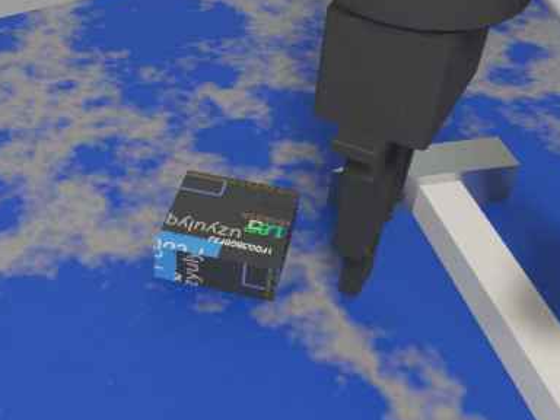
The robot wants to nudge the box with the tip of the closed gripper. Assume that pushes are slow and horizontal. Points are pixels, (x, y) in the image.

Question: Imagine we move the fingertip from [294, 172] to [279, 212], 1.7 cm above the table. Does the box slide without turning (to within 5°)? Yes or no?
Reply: No
